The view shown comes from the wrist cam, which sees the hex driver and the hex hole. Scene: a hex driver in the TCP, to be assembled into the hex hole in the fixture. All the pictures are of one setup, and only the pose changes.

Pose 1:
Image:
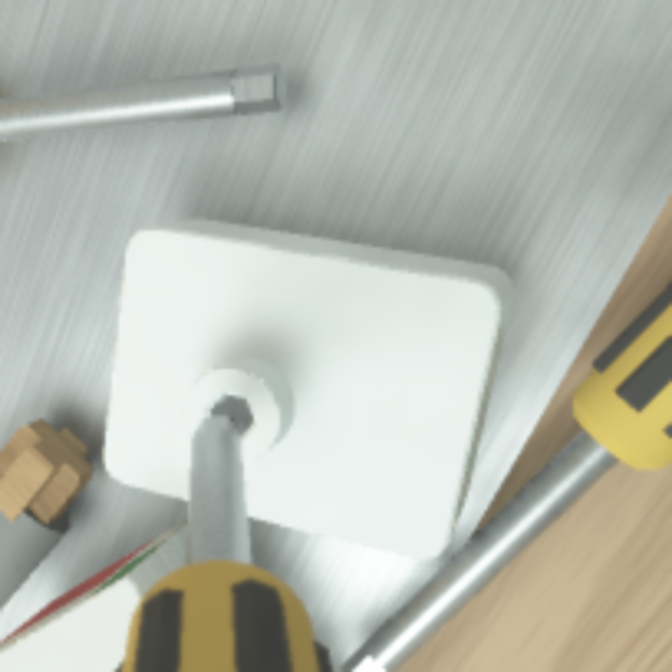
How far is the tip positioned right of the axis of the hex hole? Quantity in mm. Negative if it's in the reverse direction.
1.3
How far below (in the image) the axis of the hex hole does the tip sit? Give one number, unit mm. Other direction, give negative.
1.0
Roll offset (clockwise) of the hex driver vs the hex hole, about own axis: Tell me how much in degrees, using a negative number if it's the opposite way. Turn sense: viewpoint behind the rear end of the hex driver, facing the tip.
-8
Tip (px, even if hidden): [216, 436]

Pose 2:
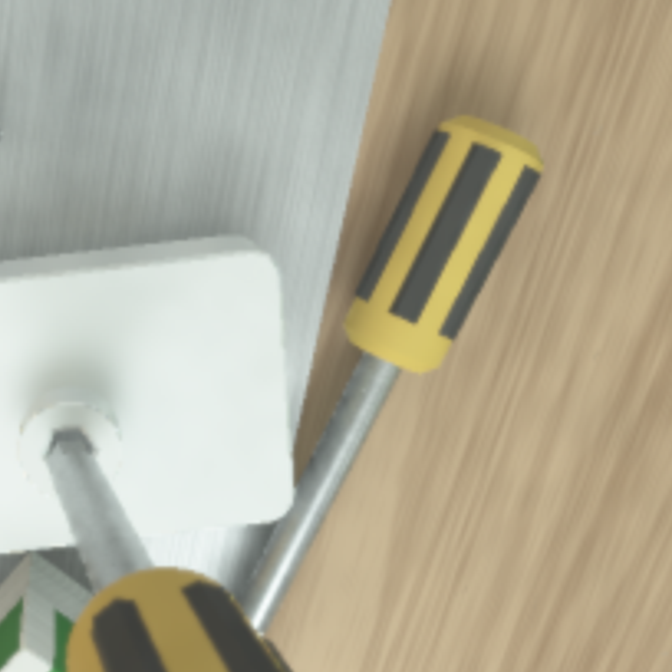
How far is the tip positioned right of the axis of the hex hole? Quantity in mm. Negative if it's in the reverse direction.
-0.1
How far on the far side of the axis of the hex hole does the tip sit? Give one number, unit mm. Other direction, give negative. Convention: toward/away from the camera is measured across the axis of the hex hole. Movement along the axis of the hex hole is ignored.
0.0
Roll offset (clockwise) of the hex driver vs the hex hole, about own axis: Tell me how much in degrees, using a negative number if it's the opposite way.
5
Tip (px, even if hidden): [69, 460]

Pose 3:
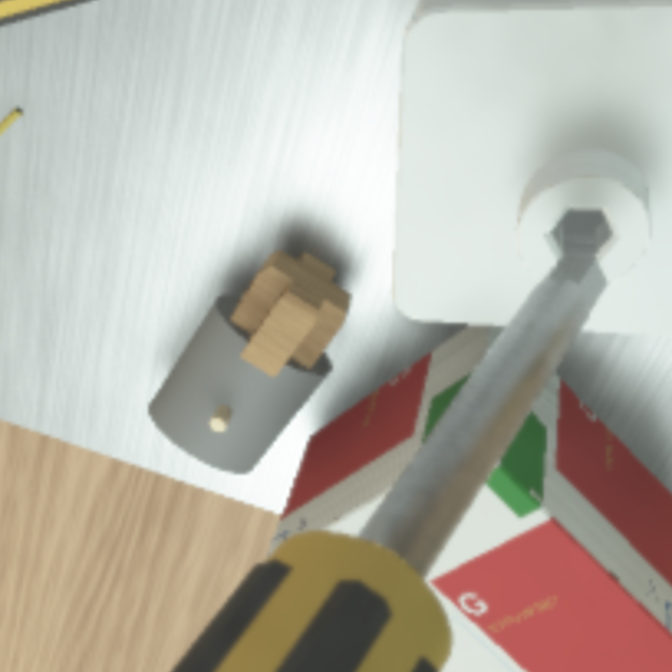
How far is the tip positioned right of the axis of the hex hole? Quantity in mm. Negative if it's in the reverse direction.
-0.3
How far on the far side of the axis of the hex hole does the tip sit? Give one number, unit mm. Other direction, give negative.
2.0
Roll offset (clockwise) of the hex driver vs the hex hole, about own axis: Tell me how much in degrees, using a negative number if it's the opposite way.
0
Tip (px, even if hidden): [578, 276]

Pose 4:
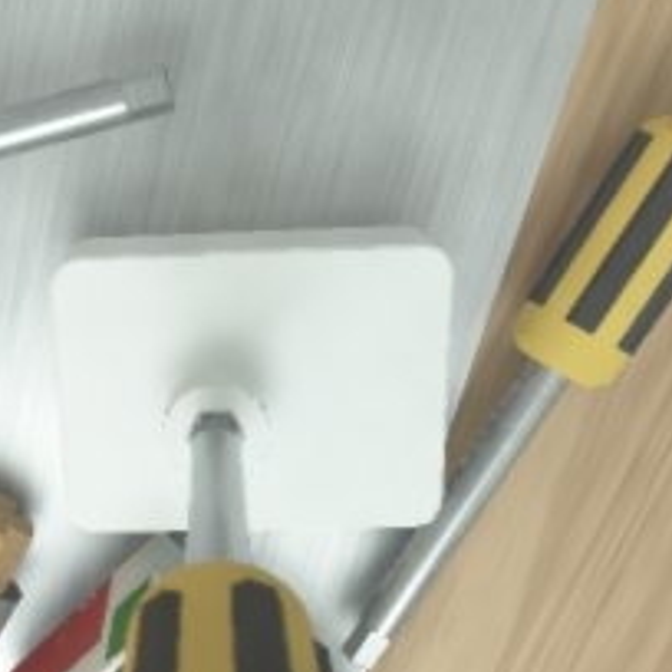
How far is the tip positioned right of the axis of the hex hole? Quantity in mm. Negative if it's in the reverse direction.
0.0
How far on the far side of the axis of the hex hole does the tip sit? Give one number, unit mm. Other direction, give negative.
0.0
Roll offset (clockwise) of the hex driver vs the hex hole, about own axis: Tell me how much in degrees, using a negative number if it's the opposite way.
0
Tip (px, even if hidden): [216, 436]

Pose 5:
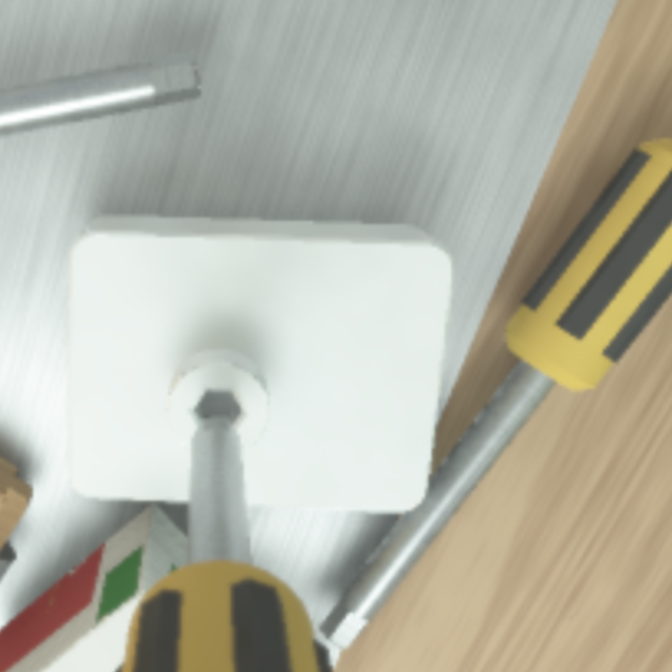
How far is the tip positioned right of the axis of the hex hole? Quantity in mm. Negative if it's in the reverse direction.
-0.6
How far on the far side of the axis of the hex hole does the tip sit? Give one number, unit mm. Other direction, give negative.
1.9
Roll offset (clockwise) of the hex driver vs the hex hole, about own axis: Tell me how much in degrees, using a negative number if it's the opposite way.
-4
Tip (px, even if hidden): [216, 436]

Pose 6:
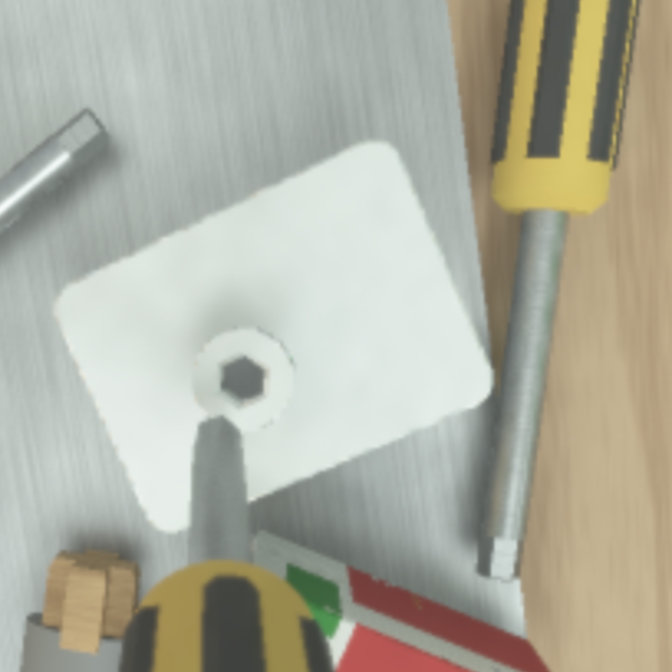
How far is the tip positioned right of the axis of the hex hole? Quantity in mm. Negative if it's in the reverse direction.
-4.4
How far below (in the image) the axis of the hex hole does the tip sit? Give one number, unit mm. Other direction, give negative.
10.9
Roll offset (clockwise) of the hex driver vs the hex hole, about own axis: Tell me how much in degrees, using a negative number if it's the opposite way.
6
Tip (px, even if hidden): [217, 436]

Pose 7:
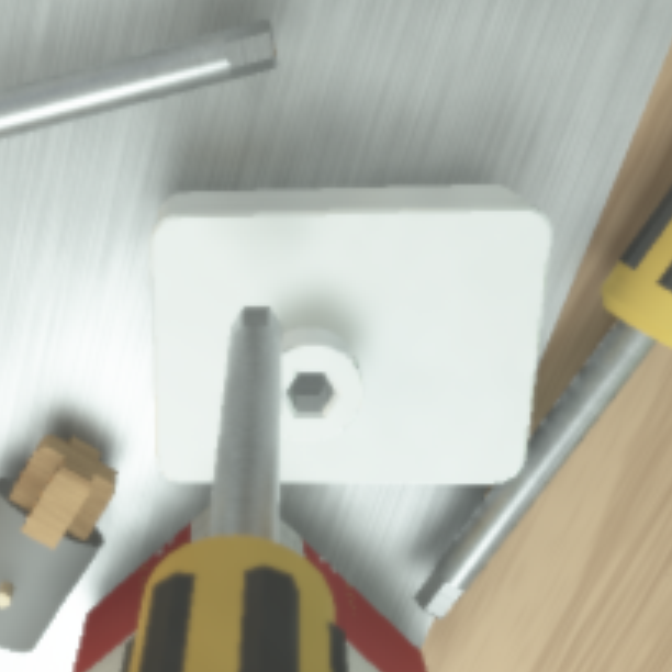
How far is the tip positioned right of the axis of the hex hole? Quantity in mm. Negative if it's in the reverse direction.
-8.7
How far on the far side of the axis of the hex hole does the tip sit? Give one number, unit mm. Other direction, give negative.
-19.9
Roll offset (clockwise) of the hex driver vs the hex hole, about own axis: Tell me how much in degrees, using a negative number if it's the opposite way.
-1
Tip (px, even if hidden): [256, 325]
